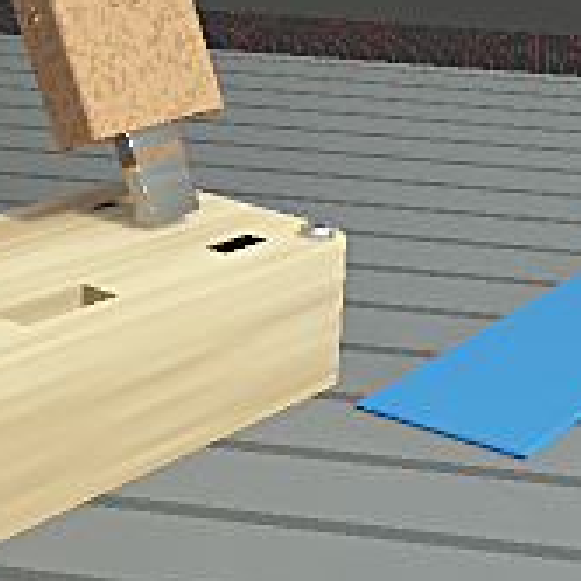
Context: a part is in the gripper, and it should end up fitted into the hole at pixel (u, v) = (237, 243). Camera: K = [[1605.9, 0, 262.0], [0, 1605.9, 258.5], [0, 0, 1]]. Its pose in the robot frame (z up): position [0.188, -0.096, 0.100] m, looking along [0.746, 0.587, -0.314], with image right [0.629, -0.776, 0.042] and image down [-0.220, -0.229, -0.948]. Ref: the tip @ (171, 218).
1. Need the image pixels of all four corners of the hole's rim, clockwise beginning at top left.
(205, 247), (247, 234), (268, 239), (226, 254)

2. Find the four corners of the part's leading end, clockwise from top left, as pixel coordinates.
(141, 227), (186, 213), (200, 209), (156, 223)

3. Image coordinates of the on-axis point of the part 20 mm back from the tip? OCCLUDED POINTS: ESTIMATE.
(134, 98)

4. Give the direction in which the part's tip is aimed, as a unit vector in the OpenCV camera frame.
[0.29, 0.96, 0.05]

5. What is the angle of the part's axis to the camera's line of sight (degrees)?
89

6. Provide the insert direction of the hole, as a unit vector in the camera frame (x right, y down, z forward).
[-0.04, 0.95, 0.31]

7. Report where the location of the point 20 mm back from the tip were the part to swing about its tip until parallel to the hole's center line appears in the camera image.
(174, 95)

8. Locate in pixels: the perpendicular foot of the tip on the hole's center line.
(237, 236)

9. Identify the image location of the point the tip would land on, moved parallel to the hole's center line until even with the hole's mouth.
(171, 225)

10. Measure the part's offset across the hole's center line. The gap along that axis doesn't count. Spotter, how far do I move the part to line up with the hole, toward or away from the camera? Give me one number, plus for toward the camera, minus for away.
+8.3 mm

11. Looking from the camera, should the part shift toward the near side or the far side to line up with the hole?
Near side

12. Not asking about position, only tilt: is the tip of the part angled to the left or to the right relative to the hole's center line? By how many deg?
19° right

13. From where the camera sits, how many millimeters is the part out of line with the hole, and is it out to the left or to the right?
10.5 mm, to the left

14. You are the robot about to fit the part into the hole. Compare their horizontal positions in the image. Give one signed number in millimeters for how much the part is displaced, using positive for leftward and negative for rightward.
+10.5 mm

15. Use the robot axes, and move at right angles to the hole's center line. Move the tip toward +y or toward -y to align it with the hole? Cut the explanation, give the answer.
-y

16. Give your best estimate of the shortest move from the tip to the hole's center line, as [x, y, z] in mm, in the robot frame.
[0.5, -13.3, 0.0]

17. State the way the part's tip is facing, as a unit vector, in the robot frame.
[0.01, -0.41, -0.91]

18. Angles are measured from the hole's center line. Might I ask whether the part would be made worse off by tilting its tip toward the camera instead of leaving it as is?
Yes

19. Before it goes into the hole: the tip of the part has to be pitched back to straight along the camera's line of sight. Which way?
Away from the lens
